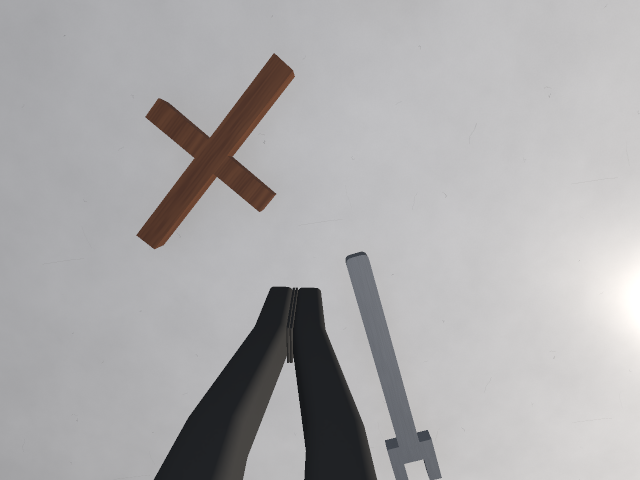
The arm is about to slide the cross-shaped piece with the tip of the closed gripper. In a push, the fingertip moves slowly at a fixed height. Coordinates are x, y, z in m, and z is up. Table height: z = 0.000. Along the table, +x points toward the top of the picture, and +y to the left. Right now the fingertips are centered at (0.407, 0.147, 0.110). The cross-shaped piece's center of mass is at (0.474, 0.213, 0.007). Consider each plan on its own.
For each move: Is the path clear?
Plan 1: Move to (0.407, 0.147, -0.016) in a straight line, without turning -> No.
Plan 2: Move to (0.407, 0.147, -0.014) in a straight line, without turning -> No.
